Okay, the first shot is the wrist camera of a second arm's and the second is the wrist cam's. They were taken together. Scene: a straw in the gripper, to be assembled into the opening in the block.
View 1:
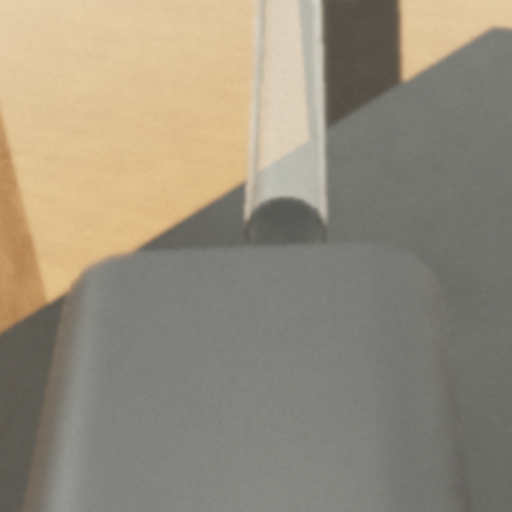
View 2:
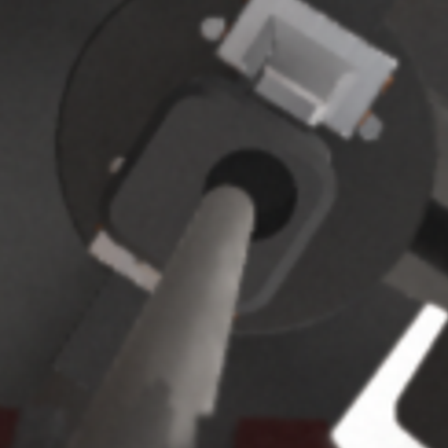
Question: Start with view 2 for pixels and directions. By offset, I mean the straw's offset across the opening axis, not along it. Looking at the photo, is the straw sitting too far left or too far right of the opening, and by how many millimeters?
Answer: Too far left, 2 mm
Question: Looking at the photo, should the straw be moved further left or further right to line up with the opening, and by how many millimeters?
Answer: Further right, 2 mm
